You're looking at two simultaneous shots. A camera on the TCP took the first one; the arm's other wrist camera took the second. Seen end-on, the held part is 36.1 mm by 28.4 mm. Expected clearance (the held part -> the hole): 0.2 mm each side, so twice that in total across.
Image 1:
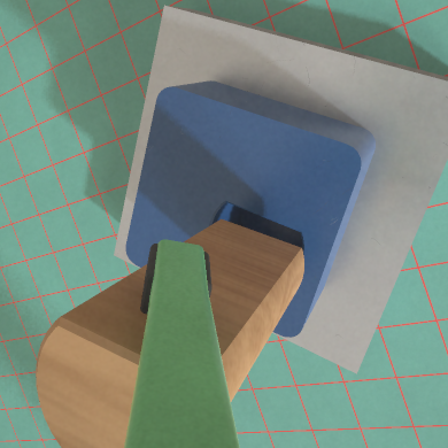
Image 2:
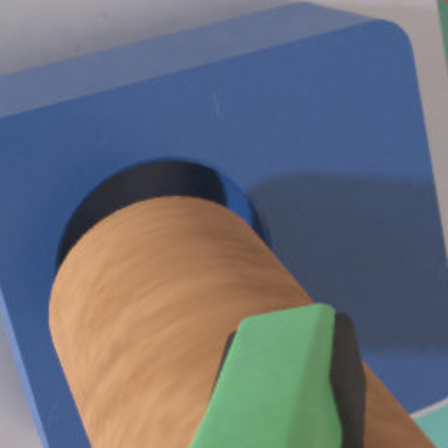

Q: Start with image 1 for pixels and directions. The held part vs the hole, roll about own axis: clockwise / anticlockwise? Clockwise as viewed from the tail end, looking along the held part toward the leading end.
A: anticlockwise
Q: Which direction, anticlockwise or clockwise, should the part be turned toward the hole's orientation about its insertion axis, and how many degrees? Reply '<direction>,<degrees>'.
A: clockwise,2
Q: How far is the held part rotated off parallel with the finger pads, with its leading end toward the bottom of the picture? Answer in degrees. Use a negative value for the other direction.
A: 7
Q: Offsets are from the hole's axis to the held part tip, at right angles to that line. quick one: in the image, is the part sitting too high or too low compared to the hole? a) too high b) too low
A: b
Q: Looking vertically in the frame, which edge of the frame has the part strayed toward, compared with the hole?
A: The bottom edge
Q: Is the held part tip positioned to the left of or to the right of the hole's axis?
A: right
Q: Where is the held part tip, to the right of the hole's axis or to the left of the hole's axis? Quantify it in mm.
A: right, 4.4 mm
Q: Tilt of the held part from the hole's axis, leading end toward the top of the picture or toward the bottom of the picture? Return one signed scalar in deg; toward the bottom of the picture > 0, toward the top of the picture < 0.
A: 6
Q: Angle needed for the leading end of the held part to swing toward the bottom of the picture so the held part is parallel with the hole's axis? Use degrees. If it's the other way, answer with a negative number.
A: -6
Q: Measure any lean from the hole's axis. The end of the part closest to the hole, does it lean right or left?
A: It leans left.
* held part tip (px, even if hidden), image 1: (253, 259)
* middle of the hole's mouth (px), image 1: (254, 242)
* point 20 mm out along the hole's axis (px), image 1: (235, 261)
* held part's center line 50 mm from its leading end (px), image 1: (202, 309)
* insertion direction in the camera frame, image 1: [0.44, -0.21, 0.87]
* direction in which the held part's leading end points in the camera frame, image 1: [0.38, -0.11, 0.92]
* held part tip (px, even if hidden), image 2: (163, 298)
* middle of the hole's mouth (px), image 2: (167, 264)
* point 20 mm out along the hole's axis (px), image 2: (201, 300)
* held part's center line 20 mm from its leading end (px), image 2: (197, 357)
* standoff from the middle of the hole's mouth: 13.5 mm
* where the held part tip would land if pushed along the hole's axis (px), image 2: (142, 273)
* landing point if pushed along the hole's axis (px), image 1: (265, 246)
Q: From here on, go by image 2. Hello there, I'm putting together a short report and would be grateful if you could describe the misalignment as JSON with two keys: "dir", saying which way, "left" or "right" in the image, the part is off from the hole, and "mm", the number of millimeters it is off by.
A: {"dir": "left", "mm": 4.4}
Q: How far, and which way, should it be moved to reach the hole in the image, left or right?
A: 4.4 mm right
